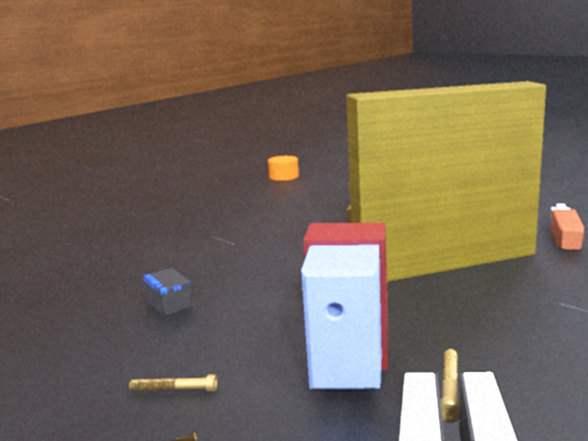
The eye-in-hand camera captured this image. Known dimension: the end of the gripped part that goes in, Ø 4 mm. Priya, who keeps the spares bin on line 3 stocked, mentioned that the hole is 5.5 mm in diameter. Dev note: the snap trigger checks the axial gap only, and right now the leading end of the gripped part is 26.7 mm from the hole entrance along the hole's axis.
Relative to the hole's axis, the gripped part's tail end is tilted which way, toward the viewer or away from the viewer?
Toward

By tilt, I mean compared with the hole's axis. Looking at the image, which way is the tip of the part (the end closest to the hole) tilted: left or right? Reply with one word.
right

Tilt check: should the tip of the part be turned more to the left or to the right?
left

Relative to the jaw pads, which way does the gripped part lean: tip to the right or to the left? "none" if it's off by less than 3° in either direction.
Right

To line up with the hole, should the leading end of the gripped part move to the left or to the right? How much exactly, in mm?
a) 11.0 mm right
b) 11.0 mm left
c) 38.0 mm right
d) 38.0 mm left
d

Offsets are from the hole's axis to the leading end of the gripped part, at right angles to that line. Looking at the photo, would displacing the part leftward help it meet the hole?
Yes

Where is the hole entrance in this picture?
[334, 311]

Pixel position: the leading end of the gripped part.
[450, 355]

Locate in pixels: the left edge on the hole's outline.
[326, 311]

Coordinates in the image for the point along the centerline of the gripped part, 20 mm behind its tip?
[449, 389]

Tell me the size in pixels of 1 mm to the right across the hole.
2.9

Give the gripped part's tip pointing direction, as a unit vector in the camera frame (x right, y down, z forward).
[0.10, -0.24, 0.97]

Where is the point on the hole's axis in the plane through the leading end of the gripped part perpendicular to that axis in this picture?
[326, 353]

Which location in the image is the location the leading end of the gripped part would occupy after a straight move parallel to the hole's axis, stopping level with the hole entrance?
[444, 313]

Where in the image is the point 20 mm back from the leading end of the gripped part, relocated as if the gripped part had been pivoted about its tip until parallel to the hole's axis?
[456, 394]

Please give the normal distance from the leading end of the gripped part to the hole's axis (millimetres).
38.0 mm
